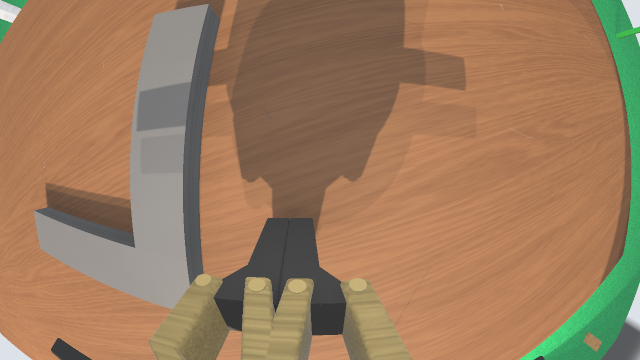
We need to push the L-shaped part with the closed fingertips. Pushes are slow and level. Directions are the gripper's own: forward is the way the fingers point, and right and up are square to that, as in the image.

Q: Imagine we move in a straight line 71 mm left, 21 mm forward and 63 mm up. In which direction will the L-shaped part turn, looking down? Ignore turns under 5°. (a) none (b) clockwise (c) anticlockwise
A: c

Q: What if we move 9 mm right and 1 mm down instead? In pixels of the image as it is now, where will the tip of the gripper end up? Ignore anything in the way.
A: [314, 236]

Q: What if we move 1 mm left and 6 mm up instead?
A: [288, 223]

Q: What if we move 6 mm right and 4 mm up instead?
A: [305, 228]
